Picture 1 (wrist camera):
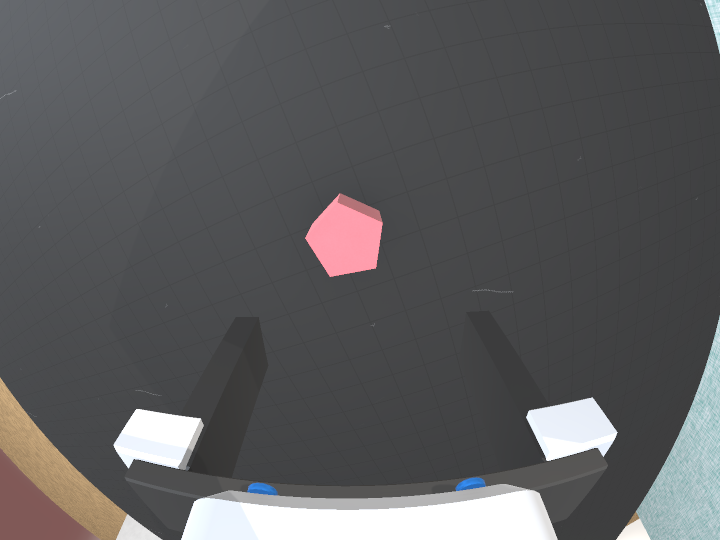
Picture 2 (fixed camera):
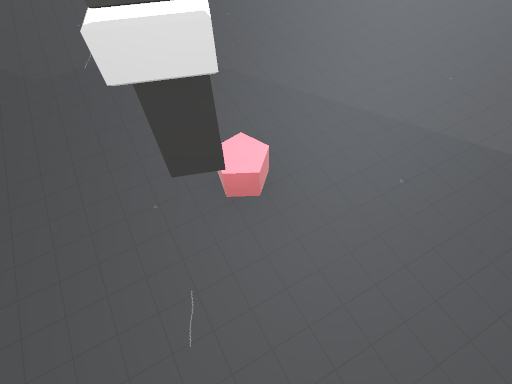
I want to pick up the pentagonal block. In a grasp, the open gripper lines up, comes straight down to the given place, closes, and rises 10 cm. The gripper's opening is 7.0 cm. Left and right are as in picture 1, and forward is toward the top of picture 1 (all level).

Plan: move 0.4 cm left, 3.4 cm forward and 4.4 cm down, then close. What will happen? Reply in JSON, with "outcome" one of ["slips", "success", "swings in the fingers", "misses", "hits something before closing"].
{"outcome": "misses"}
